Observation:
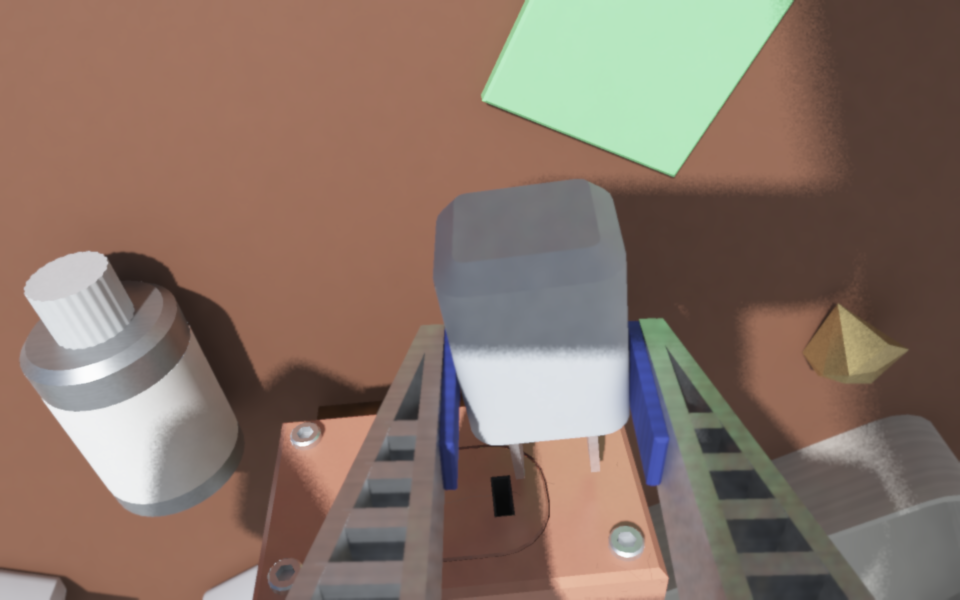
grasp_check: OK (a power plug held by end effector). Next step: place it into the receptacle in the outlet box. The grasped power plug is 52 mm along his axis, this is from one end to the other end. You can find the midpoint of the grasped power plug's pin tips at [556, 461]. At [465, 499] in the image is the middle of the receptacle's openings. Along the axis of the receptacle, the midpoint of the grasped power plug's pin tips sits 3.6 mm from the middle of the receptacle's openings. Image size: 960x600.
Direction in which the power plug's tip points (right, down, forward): [0.15, 0.73, 0.67]
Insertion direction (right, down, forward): [0.05, 0.77, 0.64]
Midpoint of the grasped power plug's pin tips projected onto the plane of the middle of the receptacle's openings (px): [556, 474]

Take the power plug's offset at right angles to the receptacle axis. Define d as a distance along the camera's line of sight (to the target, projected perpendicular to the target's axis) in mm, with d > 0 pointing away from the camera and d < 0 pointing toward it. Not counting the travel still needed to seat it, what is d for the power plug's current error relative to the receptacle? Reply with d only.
4.5

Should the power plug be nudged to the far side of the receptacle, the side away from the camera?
No

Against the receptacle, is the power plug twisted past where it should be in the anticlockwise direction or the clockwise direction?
clockwise

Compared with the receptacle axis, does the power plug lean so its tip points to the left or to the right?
Right

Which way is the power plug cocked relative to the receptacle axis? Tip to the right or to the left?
Right

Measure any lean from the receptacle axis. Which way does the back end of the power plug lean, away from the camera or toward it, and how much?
Toward the camera, 3 degrees.

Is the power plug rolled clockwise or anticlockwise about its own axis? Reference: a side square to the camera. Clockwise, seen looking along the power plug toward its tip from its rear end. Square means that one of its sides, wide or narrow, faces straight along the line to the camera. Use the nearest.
Clockwise
